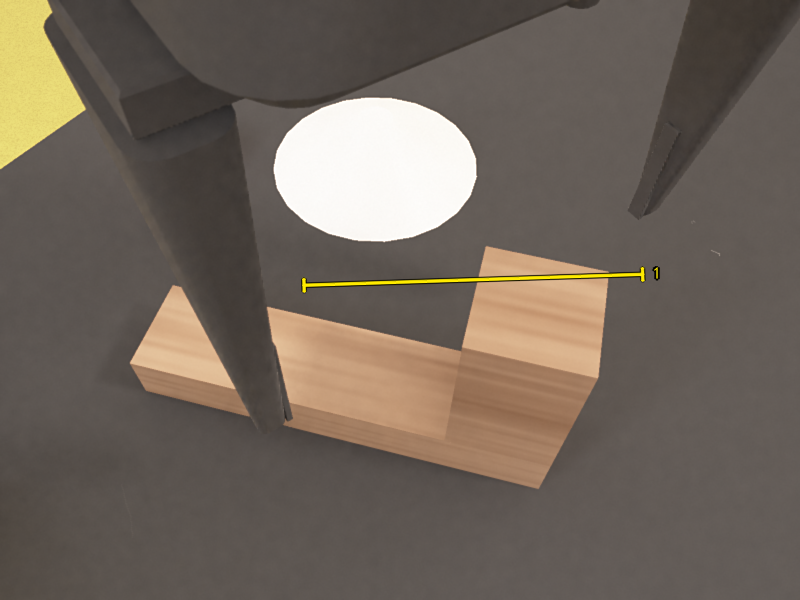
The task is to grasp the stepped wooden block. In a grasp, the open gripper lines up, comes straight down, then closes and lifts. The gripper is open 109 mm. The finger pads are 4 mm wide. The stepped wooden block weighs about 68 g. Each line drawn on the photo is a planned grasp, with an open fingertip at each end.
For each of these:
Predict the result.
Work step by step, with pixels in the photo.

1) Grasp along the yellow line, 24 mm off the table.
Open fingertips: (304, 285) and (642, 274)
Way in: clear.
Between the pads: nothing. They close 21 mm to the side of it.
Answer: The fingers miss it, and close on air.
